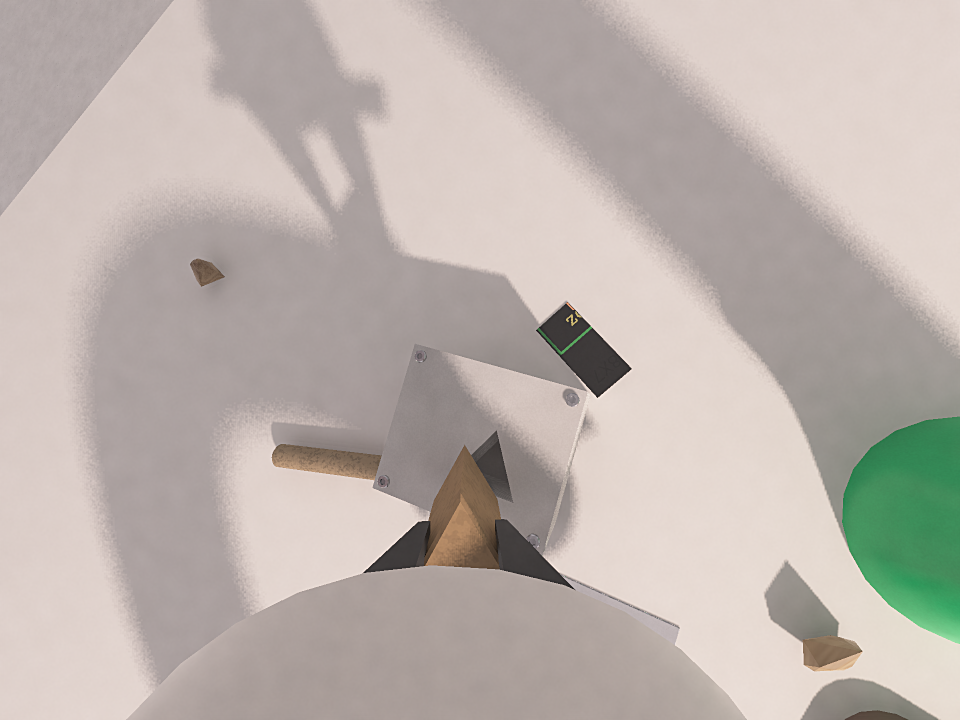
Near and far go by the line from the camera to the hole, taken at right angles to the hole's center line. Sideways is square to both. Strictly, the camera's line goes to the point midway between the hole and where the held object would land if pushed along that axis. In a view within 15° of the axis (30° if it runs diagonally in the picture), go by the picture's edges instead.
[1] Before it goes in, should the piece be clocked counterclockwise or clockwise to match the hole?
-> clockwise
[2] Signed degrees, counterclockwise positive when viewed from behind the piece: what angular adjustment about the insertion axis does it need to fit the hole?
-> -17
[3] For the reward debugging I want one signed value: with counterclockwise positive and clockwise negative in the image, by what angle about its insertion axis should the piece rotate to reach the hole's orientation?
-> -17°
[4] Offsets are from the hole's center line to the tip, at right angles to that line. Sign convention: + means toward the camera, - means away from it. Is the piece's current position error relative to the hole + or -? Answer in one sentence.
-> The error is -.
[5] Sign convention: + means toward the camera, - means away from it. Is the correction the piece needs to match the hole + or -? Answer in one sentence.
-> The correction is +.
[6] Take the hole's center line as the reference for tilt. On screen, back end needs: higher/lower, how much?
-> Higher, 14°
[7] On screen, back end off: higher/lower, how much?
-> Lower, 14°
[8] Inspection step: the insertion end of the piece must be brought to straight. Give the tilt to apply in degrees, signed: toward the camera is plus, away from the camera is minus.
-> 12°
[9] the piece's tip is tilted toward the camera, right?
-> no
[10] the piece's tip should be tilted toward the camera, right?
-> yes
